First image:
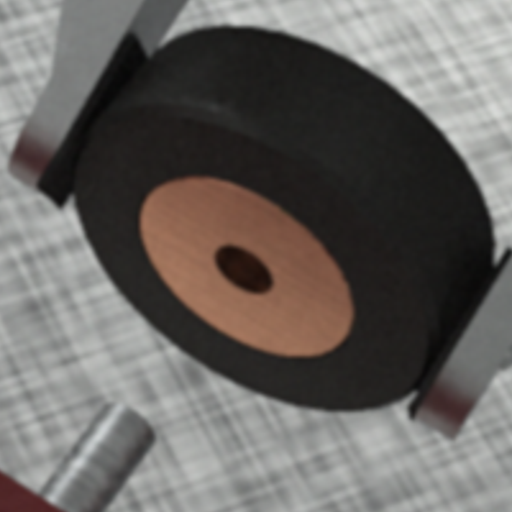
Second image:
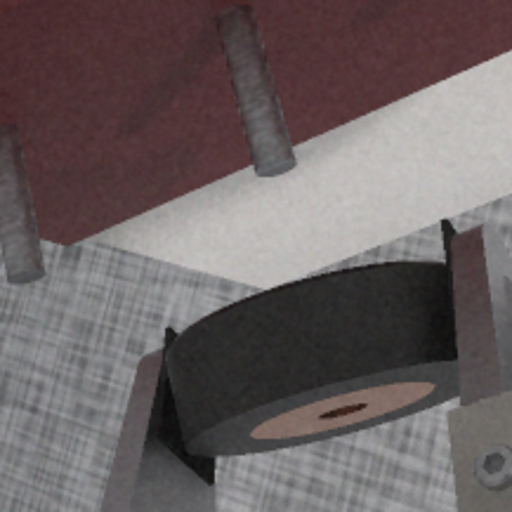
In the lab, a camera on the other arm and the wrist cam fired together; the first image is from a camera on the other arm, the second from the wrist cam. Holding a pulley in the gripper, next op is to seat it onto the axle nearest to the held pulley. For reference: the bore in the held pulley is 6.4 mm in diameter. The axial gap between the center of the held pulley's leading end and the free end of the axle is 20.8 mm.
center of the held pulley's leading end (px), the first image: [243, 269]
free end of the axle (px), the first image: [128, 424]
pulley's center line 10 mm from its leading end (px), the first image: [294, 200]
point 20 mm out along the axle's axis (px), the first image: [239, 275]
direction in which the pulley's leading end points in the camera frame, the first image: [-0.57, 0.67, -0.47]
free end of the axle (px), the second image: [276, 168]
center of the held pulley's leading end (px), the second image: [316, 316]
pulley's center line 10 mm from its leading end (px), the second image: [337, 393]
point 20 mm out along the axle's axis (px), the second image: [315, 310]
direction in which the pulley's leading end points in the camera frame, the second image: [-0.23, -0.89, 0.38]
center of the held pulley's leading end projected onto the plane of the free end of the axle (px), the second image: [276, 168]
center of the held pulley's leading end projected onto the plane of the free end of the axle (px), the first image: [128, 424]

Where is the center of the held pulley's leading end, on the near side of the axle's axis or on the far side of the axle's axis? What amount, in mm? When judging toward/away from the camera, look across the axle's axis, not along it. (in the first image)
0.0 mm

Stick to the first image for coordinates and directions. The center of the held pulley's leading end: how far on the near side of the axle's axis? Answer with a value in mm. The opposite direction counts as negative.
0.0
